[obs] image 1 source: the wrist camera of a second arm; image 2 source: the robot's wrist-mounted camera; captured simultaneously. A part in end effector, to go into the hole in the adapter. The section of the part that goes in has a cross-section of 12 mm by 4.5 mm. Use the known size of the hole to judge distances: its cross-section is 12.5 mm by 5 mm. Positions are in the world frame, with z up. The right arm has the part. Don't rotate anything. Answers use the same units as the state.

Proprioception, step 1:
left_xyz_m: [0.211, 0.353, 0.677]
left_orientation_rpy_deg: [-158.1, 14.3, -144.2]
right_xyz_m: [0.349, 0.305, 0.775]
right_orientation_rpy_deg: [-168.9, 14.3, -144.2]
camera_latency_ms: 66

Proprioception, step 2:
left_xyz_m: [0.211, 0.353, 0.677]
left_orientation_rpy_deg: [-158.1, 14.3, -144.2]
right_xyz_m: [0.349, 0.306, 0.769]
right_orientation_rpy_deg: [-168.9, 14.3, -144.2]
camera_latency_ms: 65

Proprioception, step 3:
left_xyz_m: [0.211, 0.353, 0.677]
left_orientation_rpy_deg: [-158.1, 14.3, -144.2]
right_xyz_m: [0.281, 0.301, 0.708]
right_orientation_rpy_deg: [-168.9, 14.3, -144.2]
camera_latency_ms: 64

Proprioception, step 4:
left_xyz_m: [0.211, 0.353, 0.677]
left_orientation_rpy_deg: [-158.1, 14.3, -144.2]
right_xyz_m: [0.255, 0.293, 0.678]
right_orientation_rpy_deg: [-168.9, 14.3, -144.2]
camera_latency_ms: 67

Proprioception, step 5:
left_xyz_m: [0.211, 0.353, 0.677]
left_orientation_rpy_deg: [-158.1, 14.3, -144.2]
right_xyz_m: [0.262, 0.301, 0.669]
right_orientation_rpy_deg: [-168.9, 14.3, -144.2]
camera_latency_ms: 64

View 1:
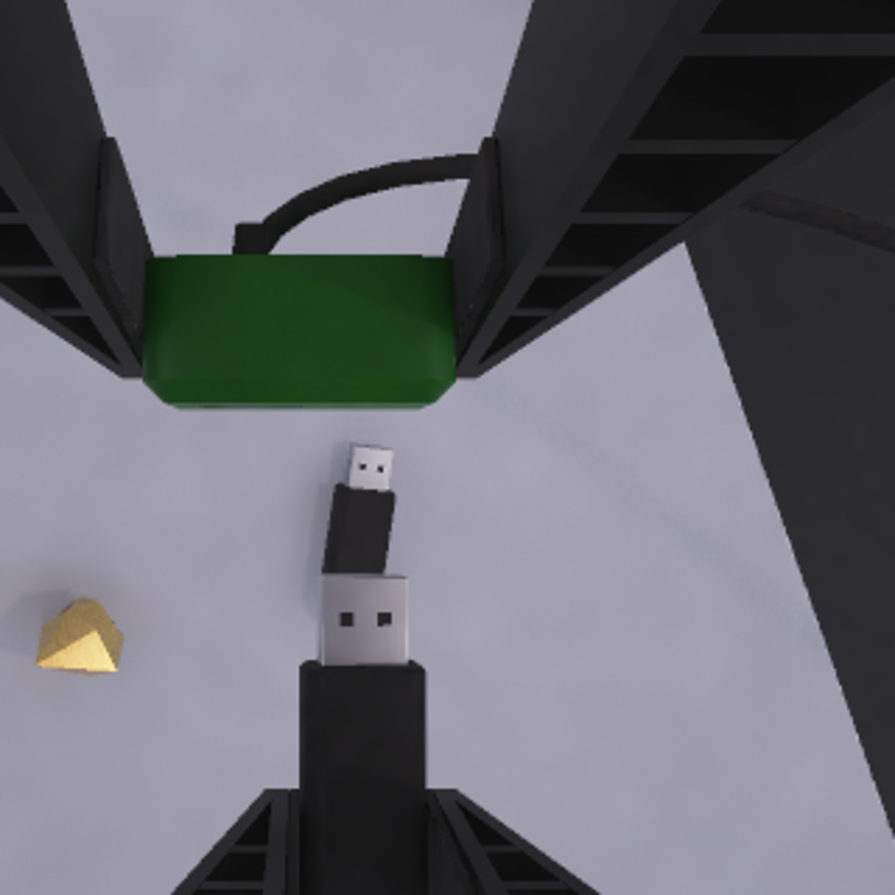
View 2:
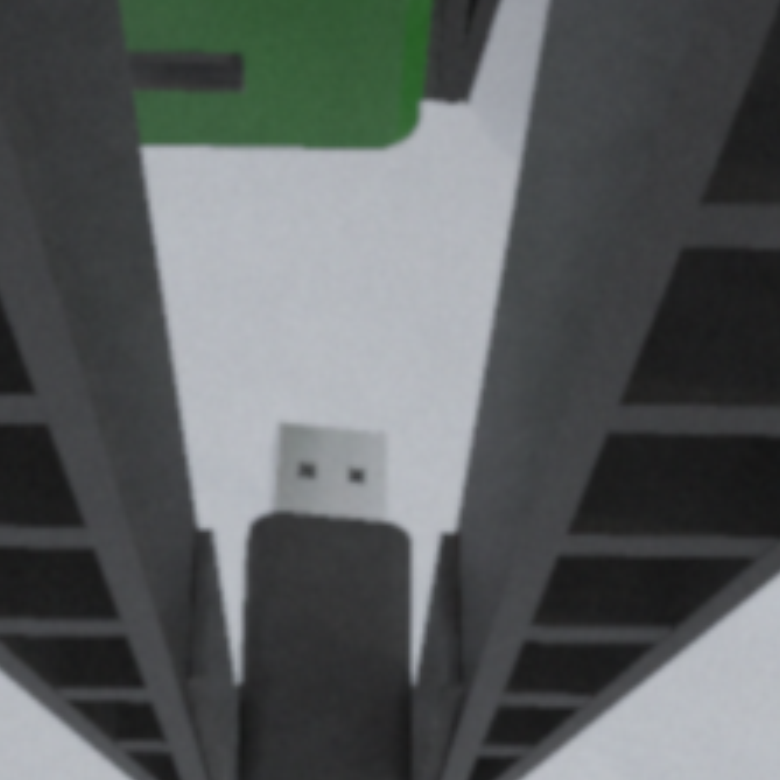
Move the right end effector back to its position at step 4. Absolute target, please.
[0.255, 0.293, 0.678]

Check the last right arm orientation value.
[-168.9, 14.3, -144.2]
